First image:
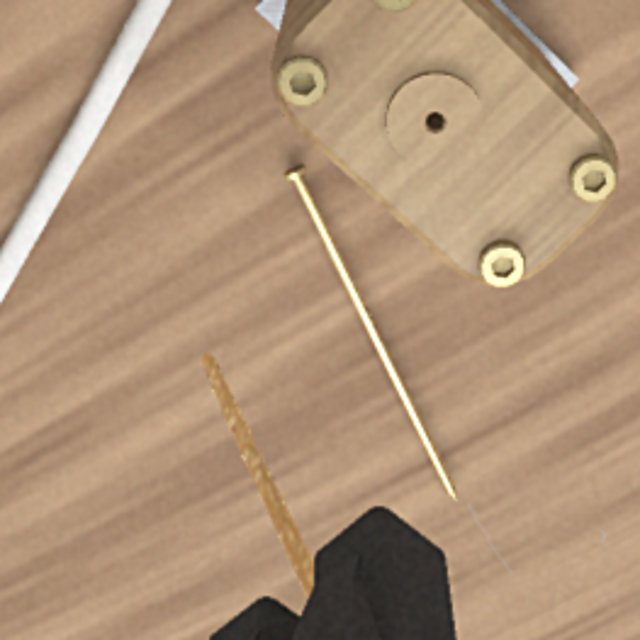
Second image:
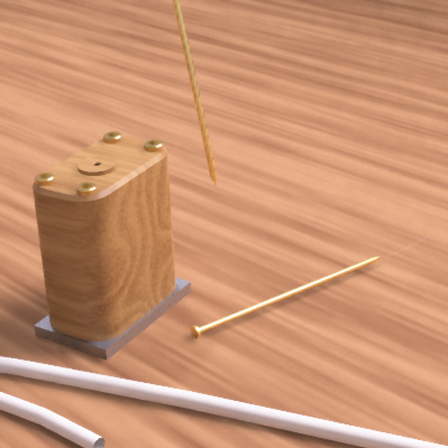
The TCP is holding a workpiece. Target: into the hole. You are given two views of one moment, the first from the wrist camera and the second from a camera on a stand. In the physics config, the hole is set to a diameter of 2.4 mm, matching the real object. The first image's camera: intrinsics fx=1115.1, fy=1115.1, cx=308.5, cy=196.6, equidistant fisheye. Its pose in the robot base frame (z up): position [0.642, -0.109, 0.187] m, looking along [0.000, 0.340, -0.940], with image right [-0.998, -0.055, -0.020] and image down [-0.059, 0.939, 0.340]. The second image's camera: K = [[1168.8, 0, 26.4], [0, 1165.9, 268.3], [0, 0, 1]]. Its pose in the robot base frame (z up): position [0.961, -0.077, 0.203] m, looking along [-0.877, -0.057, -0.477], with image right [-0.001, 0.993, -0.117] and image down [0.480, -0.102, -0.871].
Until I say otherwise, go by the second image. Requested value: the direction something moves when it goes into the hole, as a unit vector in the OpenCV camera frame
[0.12, 0.87, 0.48]
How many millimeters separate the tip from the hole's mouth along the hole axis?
1.4 mm
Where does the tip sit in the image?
(215, 185)
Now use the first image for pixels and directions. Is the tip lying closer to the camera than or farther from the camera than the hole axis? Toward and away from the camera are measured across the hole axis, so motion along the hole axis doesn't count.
Farther
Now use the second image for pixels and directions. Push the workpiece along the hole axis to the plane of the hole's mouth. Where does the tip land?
(215, 189)
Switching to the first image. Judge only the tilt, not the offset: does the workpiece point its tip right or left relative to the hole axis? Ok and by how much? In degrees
15 deg left
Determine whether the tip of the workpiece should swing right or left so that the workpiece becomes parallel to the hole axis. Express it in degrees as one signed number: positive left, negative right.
-15
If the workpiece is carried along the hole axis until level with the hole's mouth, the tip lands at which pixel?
(205, 348)
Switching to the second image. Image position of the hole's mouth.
(96, 163)
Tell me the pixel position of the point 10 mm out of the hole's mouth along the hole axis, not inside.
(94, 134)
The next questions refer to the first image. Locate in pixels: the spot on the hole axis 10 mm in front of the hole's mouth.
(443, 146)
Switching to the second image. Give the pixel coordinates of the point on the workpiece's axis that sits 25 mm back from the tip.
(197, 100)
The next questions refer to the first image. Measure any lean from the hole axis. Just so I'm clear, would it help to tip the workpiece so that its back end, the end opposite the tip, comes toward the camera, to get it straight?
No
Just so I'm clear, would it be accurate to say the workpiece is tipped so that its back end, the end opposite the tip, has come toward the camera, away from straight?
Yes
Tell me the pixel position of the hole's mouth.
(435, 121)
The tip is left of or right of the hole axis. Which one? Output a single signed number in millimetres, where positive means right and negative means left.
-28.2
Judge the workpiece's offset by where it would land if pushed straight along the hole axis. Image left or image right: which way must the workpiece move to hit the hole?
Image right
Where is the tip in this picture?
(204, 353)
